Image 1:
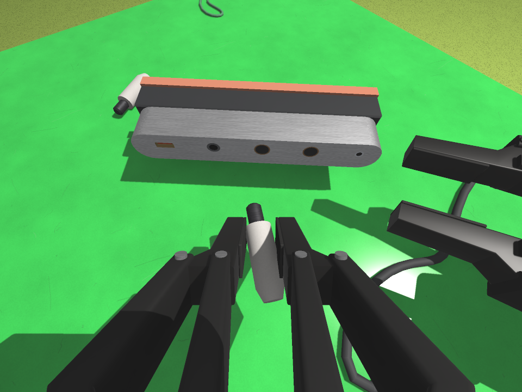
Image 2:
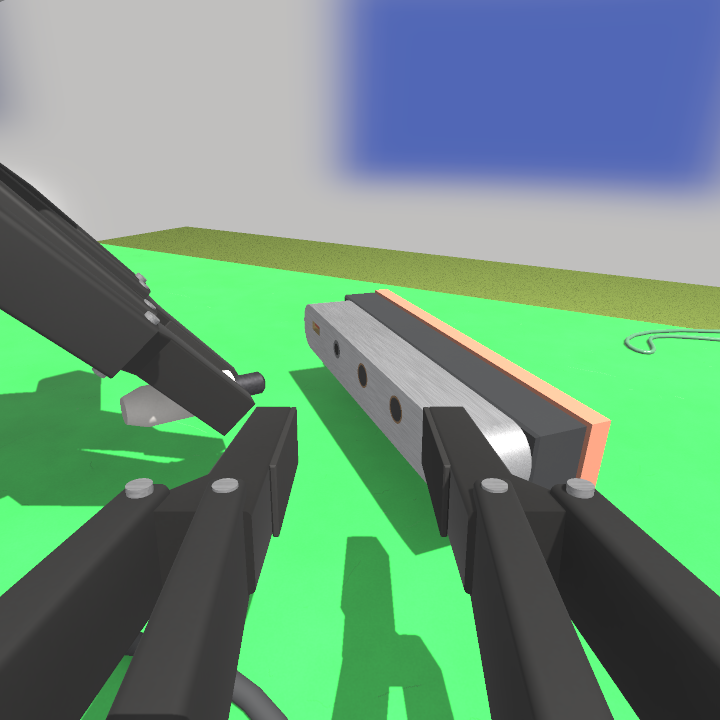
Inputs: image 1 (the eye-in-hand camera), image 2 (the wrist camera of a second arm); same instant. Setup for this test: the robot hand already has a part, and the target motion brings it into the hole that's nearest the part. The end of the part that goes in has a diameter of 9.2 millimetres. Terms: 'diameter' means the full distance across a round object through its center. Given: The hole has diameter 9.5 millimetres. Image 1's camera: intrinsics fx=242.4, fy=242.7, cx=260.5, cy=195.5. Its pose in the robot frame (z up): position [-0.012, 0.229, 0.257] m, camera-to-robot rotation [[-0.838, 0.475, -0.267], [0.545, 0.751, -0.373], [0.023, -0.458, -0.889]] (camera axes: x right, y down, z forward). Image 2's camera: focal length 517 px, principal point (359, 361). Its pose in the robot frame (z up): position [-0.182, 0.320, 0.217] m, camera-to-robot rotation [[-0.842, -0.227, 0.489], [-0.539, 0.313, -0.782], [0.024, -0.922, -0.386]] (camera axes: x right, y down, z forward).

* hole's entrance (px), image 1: (262, 149)
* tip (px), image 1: (253, 205)
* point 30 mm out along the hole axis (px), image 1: (260, 187)
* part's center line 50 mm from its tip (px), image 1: (271, 292)
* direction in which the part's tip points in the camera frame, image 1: [-0.20, -0.85, 0.48]
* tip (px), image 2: (262, 381)
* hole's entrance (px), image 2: (362, 375)
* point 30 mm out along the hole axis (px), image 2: (296, 385)
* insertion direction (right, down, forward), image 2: [0.93, -0.13, 0.36]
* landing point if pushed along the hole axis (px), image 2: (359, 368)
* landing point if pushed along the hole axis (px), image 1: (256, 147)
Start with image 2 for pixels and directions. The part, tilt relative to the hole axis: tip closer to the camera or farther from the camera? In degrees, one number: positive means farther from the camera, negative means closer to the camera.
13
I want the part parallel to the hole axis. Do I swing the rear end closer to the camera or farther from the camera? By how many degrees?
farther, 13°
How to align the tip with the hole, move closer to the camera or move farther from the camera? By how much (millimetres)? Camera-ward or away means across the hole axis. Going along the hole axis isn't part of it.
closer, 3 mm
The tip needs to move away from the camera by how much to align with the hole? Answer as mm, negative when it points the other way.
-3
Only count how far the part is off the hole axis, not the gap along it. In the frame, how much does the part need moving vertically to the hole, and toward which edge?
3 mm, toward the bottom edge
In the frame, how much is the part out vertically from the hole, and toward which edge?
3 mm, toward the top edge
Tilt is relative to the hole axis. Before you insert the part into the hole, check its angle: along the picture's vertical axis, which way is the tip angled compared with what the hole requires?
Up
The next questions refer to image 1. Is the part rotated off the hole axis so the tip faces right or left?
left
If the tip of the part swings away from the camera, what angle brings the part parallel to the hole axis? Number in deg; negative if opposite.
-3
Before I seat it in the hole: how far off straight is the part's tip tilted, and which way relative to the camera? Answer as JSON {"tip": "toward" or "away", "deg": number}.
{"tip": "away", "deg": 3}
